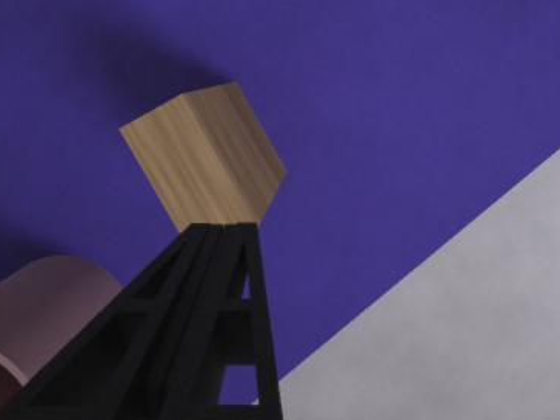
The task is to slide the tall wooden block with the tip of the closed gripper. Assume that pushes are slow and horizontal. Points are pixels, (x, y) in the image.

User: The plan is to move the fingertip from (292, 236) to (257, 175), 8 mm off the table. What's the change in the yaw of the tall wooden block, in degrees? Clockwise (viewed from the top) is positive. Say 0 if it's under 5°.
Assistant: 0
